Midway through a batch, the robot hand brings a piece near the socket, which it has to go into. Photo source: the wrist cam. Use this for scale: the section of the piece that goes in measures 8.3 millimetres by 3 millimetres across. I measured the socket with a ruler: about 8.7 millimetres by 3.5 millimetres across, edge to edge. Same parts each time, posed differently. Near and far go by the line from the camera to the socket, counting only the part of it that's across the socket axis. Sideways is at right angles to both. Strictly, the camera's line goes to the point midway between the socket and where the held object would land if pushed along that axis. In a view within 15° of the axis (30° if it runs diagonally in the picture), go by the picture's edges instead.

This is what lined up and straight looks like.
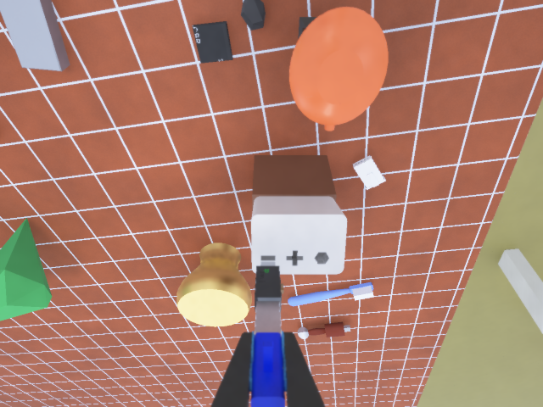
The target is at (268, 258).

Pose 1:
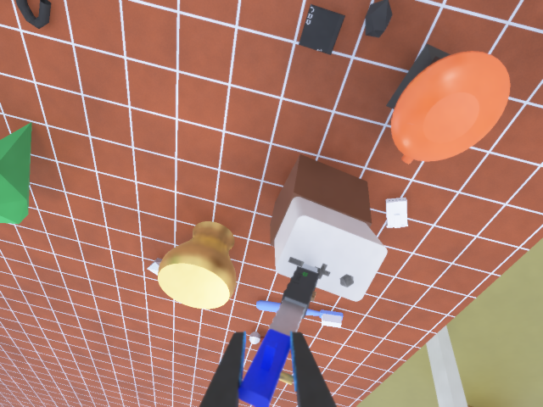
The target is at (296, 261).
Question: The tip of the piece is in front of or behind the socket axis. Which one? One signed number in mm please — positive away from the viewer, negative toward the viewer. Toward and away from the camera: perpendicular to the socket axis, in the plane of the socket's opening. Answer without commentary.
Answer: 4.4
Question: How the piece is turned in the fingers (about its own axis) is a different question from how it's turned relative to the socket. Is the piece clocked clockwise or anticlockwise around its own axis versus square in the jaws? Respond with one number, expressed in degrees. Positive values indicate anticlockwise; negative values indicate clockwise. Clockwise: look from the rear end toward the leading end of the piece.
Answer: -12
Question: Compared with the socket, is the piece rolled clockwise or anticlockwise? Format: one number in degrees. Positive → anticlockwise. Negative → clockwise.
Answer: 10
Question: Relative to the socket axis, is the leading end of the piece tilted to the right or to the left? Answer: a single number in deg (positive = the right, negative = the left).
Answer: 17
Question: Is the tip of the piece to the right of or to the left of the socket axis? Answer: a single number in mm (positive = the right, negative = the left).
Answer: 7.1
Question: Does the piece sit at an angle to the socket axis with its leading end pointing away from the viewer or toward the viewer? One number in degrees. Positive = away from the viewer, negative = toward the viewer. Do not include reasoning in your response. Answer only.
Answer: 5
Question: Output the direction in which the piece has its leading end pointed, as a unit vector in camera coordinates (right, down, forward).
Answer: [0.31, -0.25, 0.92]

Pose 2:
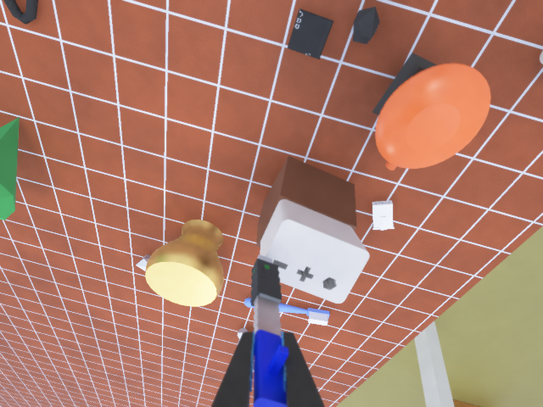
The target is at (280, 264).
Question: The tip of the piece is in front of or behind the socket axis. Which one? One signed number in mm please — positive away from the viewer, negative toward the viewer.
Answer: -4.8
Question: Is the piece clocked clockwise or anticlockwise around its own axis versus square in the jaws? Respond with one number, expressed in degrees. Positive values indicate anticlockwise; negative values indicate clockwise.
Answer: -23
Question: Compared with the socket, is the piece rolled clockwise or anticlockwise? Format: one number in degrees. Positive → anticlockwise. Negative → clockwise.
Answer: 1
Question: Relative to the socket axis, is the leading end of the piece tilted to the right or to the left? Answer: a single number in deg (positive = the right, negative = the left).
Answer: -1
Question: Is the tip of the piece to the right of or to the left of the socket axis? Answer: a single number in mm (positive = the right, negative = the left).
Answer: -8.7
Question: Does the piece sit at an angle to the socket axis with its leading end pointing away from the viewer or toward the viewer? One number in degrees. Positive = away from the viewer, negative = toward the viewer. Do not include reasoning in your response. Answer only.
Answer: -2
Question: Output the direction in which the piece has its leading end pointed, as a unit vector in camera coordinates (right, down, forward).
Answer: [-0.03, -0.33, 0.94]

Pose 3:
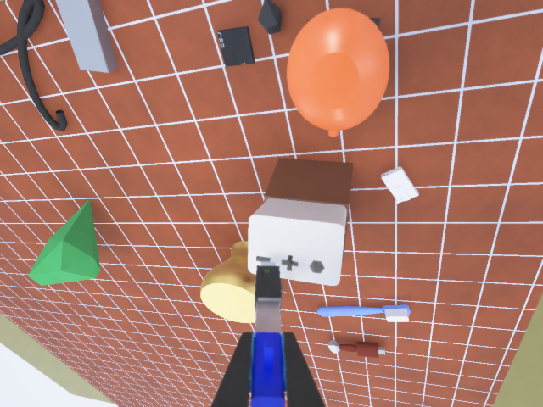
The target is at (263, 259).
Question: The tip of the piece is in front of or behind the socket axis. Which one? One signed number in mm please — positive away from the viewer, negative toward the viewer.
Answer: -3.2
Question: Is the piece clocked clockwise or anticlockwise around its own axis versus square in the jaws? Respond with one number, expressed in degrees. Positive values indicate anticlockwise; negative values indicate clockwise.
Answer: -2
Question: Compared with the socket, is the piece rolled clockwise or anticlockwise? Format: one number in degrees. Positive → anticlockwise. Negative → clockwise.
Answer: 0
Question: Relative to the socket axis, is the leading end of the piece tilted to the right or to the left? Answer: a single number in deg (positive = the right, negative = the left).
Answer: -13
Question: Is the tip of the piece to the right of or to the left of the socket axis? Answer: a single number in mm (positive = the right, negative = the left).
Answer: 3.7
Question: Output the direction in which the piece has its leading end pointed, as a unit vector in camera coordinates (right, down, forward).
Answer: [0.00, -0.28, 0.96]

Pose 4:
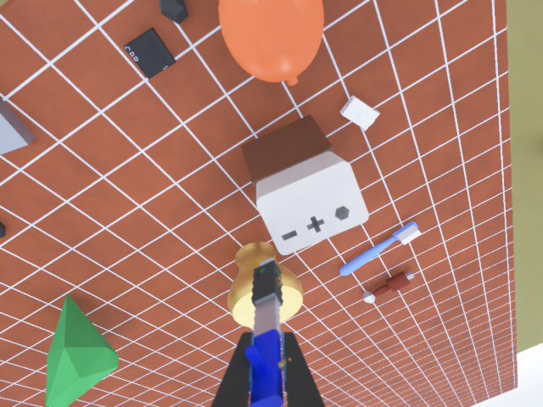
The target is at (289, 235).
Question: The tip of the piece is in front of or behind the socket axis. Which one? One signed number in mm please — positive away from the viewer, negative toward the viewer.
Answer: 12.9
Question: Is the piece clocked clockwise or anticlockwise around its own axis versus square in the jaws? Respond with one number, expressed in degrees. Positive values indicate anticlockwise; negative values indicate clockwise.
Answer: 27
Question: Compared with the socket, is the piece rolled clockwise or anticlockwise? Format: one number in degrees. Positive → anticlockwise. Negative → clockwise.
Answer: 3
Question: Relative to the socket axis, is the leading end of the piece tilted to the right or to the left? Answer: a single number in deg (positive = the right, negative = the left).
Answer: 2
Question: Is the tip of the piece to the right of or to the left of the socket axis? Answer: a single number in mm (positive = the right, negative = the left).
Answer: -14.9
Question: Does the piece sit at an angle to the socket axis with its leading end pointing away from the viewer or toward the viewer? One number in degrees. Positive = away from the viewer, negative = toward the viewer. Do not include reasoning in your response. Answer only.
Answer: -1
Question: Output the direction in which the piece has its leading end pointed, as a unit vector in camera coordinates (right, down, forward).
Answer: [0.00, -0.30, 0.95]

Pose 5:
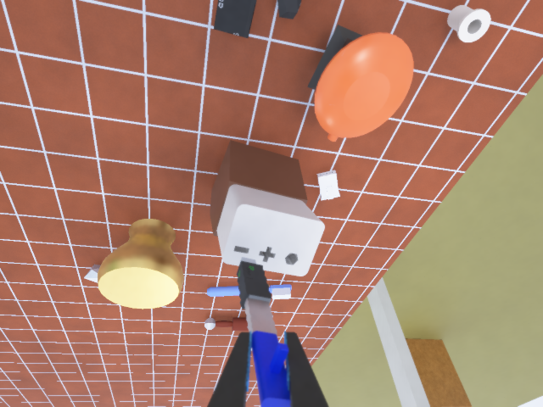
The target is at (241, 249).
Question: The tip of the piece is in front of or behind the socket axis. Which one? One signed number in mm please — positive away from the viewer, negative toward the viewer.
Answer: 4.5
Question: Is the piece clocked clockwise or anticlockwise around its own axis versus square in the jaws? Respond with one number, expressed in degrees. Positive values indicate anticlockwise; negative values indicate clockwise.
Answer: -18
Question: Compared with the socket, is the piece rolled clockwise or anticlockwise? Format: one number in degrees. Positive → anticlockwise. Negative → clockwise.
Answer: 0
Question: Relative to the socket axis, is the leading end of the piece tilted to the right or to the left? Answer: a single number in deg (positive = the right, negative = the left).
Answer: 3
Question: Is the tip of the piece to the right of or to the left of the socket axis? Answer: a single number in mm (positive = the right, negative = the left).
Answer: 1.4
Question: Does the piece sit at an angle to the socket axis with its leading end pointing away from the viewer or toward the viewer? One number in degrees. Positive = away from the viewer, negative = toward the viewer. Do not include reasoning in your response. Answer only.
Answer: 2
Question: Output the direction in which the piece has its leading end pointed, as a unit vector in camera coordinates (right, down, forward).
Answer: [-0.16, -0.32, 0.94]

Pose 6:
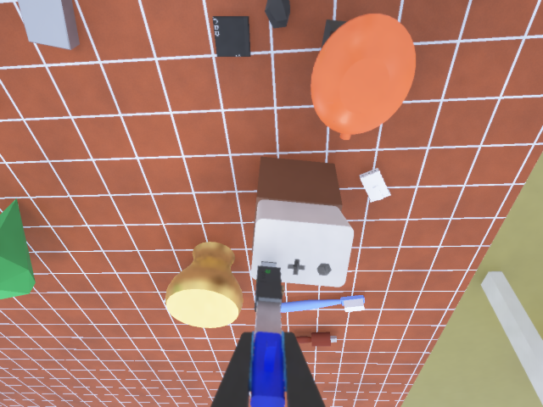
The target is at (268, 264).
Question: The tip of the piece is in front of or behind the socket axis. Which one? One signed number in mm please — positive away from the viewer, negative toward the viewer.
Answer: 0.1
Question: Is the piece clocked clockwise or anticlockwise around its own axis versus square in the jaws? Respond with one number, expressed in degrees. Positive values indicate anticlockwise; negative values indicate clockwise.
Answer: -6
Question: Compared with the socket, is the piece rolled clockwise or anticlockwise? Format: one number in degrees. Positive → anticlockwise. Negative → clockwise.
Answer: 0
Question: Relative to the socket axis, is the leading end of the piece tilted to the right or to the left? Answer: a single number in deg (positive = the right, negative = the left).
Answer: 0
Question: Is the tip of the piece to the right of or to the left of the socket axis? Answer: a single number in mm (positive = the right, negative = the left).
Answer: -0.1
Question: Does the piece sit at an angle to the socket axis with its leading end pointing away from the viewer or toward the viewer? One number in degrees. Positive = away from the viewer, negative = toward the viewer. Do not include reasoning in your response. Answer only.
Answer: 0
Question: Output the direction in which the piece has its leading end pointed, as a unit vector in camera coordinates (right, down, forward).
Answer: [0.00, -0.27, 0.96]
